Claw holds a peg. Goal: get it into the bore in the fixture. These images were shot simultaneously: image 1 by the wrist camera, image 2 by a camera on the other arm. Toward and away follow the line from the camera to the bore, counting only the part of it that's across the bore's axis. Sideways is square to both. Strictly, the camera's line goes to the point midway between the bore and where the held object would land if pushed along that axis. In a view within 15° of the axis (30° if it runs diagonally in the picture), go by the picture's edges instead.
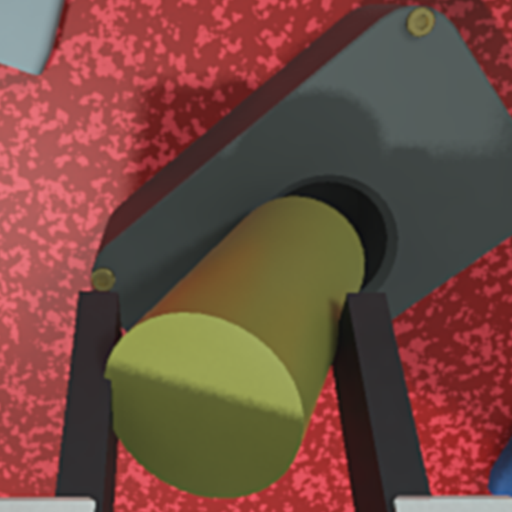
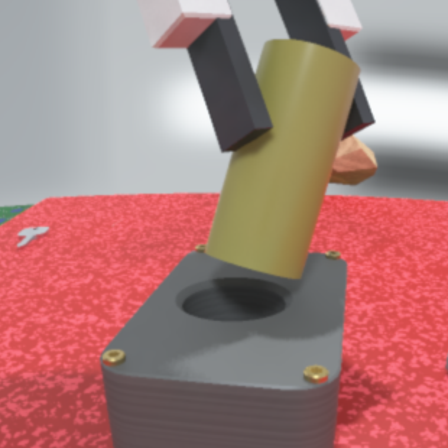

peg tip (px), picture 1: (295, 262)
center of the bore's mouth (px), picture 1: (323, 248)
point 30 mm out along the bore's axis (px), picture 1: (352, 298)
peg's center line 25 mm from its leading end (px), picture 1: (268, 304)
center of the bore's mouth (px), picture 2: (233, 297)
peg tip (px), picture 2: (252, 264)
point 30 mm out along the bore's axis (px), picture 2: (232, 198)
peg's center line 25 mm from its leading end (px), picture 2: (275, 184)
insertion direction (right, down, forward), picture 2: [0.00, 0.88, 0.47]
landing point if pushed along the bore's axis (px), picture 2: (252, 290)
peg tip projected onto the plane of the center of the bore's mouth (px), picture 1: (290, 250)
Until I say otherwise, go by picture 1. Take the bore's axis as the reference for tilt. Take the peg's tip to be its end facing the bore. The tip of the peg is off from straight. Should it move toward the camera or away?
toward
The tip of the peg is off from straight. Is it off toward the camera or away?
away
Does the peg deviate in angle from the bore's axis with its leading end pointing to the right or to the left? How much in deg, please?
18° right
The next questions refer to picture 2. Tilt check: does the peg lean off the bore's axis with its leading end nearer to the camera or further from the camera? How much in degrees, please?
13° nearer
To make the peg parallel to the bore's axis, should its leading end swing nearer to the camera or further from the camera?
further
